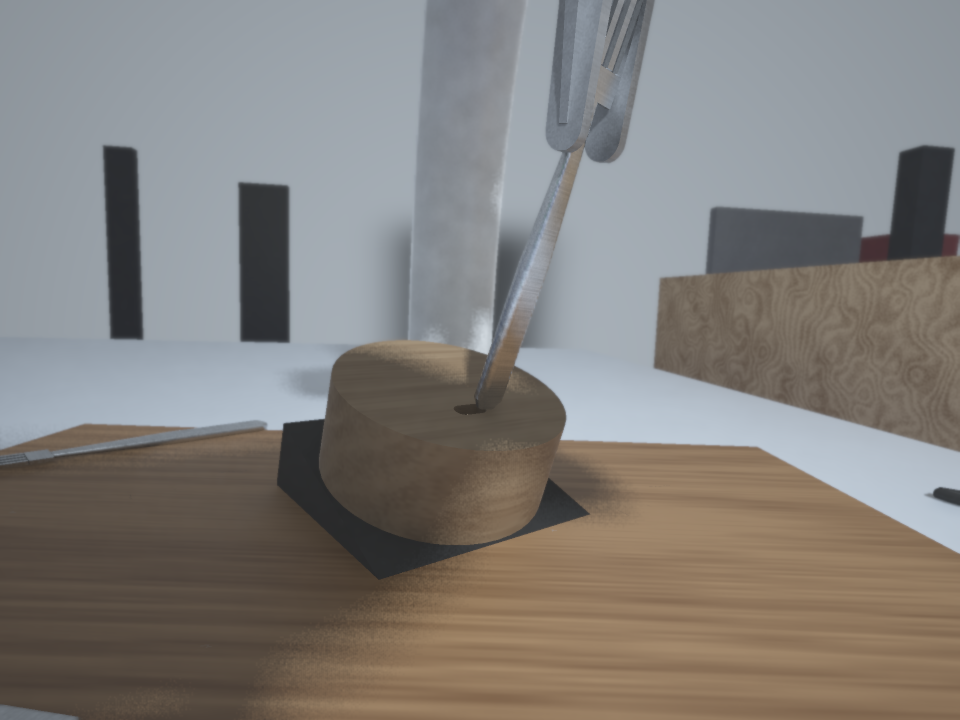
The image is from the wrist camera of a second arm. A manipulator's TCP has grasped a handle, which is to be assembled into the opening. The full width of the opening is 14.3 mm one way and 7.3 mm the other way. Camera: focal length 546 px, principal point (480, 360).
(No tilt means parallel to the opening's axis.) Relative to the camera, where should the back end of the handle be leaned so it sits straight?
Toward the camera
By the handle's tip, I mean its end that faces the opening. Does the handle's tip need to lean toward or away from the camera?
It needs to lean away from the camera.
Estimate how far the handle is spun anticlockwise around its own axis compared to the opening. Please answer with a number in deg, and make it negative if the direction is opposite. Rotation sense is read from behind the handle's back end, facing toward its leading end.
+2
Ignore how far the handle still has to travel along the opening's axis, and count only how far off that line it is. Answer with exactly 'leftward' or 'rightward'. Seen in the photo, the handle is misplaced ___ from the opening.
rightward
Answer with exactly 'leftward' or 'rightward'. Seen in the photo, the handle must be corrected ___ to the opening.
leftward
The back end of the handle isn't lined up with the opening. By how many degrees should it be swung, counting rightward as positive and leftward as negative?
-4°
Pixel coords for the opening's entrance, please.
(470, 409)
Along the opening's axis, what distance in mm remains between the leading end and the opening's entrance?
2.4 mm
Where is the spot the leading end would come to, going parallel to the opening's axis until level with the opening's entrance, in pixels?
(483, 412)
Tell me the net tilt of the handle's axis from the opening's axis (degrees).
6
